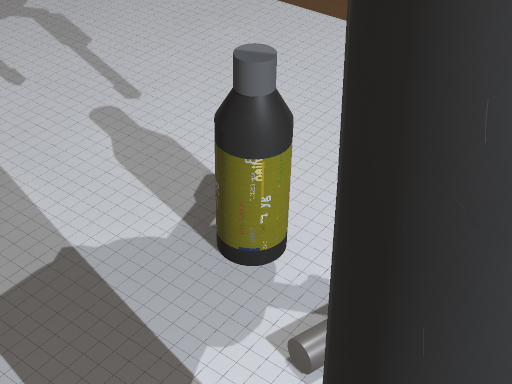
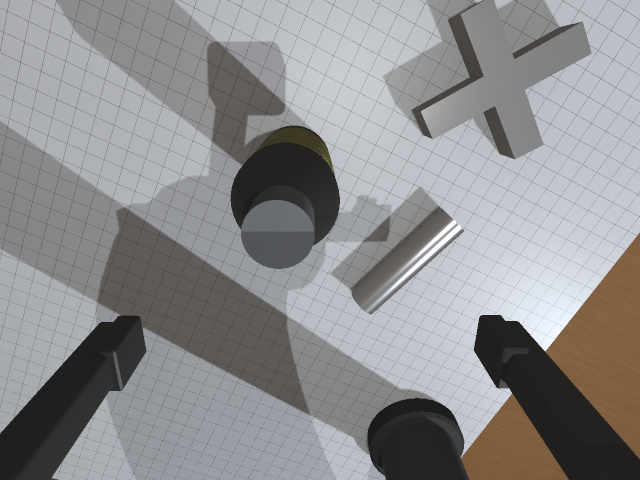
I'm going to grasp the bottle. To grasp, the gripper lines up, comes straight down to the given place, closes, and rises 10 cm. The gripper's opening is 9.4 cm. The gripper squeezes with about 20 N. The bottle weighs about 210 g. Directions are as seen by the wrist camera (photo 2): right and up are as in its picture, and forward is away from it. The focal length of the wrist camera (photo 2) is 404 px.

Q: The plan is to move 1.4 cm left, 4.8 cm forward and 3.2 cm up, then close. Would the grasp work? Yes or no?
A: Yes

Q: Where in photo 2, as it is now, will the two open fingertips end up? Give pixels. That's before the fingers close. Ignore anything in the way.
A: (161, 227) and (395, 227)
